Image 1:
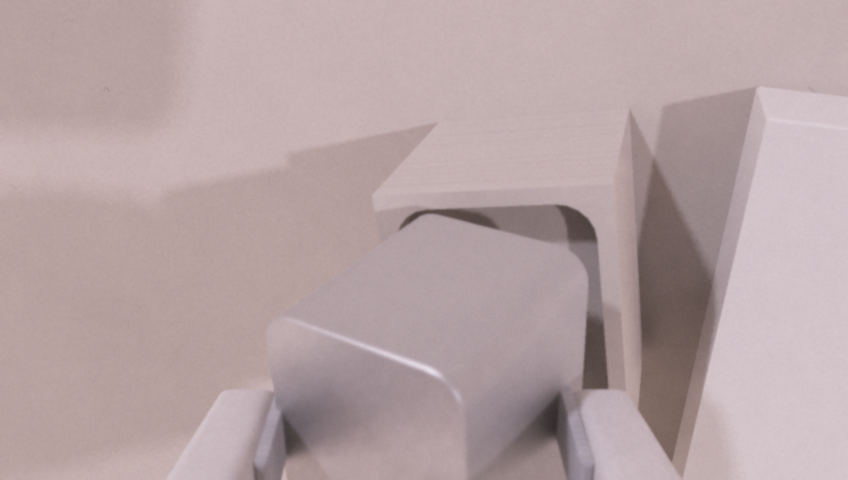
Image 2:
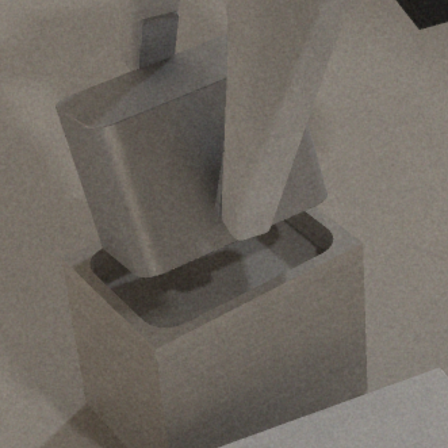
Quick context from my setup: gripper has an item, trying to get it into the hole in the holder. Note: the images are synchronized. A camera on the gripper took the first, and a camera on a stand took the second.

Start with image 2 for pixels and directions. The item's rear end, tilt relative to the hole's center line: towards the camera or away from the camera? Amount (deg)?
Away, 15°

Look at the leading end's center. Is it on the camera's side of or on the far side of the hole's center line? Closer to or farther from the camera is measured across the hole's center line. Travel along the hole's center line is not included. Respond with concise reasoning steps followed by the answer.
Image 2: leading end at (214, 221), hole at (211, 250)
Image 1: leading end at (495, 356), hole at (505, 341)
Let g be the gap along the axis, d the offset away from image 2's camera, and s the offset to the right in image 2
s ≈ 0.9 mm
In image 2 it looks 5.2 mm out along the axis: 0.78 g + 0.62 d = 5.2
In image 1 it looks -0.6 mm across the axis (right is positive): -0.99 d + 0.13 s = -0.6
Solving: g = 6.1 mm, d = 0.7 mm
=> Far side

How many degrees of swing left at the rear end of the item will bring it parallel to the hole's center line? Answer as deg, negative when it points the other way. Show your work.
Leading end at (214, 221)
20 mm back along its center line: (183, 120)
If it were straight, that would be at (205, 129)
The difference has a component of 21.2 px left
At about 5.74 px/mm, that's 21.2 / 5.74 = 3.7 mm
Its rear end leans asin(3.7 / 20) = 11° that way, so its leading end points right
=> -11

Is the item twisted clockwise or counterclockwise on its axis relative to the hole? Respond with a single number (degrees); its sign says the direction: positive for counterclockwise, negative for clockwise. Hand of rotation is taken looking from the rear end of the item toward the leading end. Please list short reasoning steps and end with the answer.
Across its leading end, its midline runs from (119, 262) to (305, 181)
Matched to the hole, that would run from (125, 266) to (298, 178)
So it's rolled about 8° clockwise
=> -8
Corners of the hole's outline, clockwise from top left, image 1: (390, 211), (594, 202), (614, 464), (432, 456)
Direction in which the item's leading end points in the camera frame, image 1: [0.55, -0.41, 0.73]
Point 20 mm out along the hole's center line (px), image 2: (203, 160)
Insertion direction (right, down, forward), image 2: [0.06, 0.82, 0.57]
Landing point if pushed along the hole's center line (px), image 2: (216, 247)
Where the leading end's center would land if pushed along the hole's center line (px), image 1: (503, 334)
